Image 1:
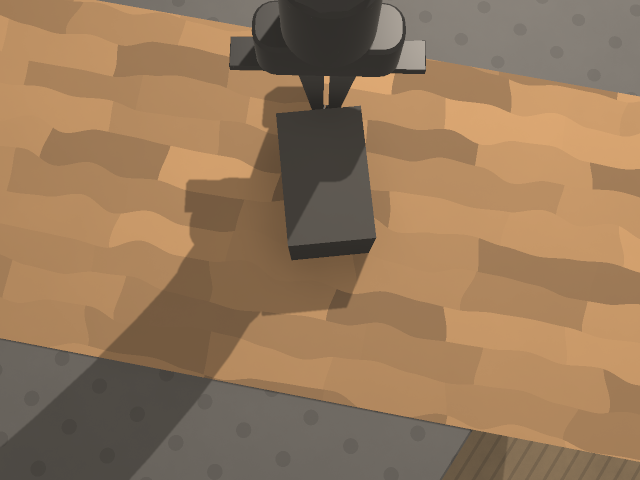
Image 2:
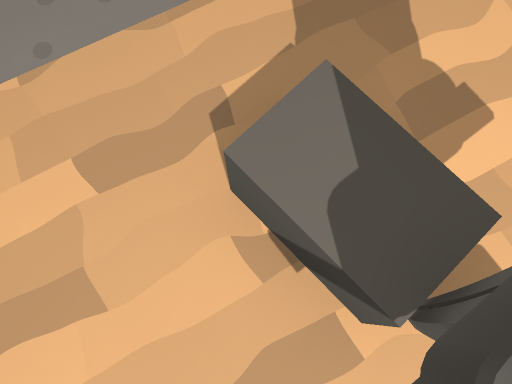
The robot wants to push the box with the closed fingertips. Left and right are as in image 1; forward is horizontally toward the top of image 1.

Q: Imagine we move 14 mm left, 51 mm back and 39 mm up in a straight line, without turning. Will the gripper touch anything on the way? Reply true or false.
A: true
